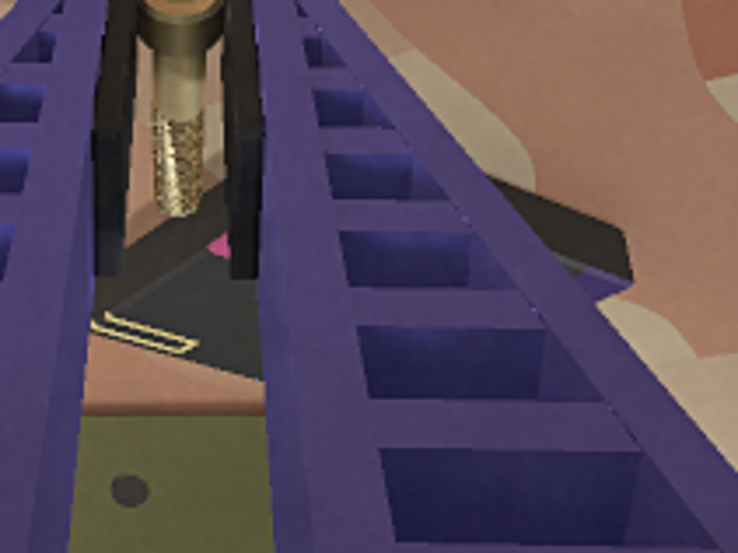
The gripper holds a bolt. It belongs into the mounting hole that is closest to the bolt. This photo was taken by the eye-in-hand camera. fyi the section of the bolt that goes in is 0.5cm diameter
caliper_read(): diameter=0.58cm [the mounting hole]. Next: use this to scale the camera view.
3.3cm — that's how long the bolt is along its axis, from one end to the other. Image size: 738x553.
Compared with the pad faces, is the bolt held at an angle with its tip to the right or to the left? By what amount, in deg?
0 degrees

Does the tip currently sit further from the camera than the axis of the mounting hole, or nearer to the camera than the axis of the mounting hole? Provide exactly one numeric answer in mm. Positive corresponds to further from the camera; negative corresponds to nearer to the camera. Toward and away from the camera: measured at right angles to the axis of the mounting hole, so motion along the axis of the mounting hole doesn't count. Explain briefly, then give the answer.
Tip at (177, 196), mounting hole at (130, 488)
Gap along the axis ≈ 81.1 mm
Pushed straight in, it lands at (174, 469)
Its miss has a component of 17.1 px further from the camera
Scale that way ≈ 6.7 px/mm
Offset = 17.1 / 6.7 = 2.6 mm
=> 2.6

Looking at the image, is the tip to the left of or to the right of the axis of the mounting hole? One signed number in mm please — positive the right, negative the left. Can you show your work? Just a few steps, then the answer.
Tip at (177, 196), mounting hole at (130, 488)
Gap along the axis ≈ 81.1 mm
Pushed straight in, it lands at (174, 469)
Its miss has a component of 44.8 px to the right
Scale that way ≈ 6.78 px/mm
Offset = 44.8 / 6.78 = 6.6 mm
=> 6.6

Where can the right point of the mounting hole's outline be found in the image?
(149, 487)

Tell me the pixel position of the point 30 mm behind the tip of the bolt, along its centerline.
(180, 8)

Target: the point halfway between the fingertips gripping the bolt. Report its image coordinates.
(180, 10)

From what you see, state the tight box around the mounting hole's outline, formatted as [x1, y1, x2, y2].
[111, 469, 149, 507]

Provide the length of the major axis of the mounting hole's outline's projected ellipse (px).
39 px

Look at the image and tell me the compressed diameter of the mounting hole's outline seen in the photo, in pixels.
38 px

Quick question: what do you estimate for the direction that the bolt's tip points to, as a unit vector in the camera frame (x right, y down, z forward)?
[0.00, 0.61, 0.79]

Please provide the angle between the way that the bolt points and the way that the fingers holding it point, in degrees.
64 degrees

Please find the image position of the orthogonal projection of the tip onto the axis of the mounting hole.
(113, 220)
